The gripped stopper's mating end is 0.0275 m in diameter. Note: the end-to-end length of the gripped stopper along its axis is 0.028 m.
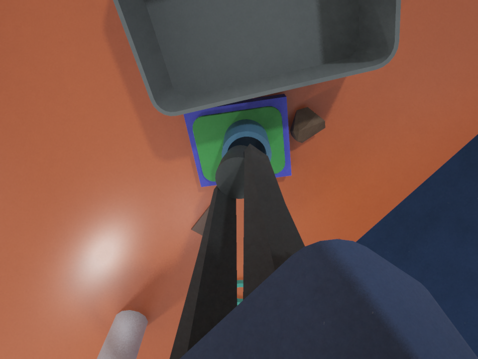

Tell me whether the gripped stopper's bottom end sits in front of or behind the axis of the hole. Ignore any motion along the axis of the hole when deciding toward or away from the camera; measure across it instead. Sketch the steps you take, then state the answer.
Leading end at (240, 160), hole at (246, 155)
Gap along the axis ≈ 0.8 mm
Pushed straight in, it lands at (240, 160)
Its miss has a component of 4.5 px away from the viewer
Scale that way ≈ 1.3 px/mm
Offset = 4.5 / 1.3 = 3.5 mm
Final answer: behind
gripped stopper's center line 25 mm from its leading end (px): (238, 176)
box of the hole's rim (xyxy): [226, 136, 266, 173]
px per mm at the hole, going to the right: 1.4
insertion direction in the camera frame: [0.00, -0.46, 0.89]
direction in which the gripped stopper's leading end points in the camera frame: [0.05, -0.46, 0.89]
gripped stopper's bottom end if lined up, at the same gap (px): (246, 155)
